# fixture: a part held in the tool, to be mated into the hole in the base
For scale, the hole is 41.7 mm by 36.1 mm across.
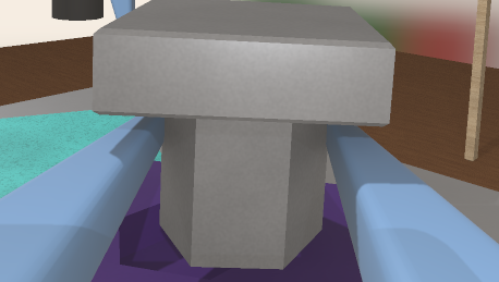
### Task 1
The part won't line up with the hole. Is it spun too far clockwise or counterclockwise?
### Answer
It's spun 14° too far counterclockwise.
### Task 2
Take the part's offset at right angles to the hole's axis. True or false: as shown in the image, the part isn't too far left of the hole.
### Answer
True
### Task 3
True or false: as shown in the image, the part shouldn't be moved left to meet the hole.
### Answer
False
